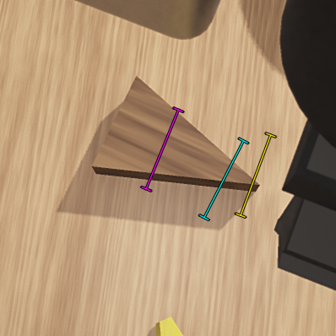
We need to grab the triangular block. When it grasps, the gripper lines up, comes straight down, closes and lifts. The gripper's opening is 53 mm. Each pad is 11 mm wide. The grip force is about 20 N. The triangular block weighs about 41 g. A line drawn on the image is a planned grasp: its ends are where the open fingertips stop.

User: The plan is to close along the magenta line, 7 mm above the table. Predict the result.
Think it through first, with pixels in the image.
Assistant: Open fingertips: (146, 188) and (178, 109)
Way in: clear.
The fingers overlap it by 17 mm from their tips.
Width at the pads: 43 mm
Once gripped, the pads press on it about 20° from head-on.
Weight: about 41 g
Center of mass: (162, 146), 0 mm horizontally from the middle of where it's gripped
The pads can hold that.
Answer: It's held firmly, and lifts cleanly.
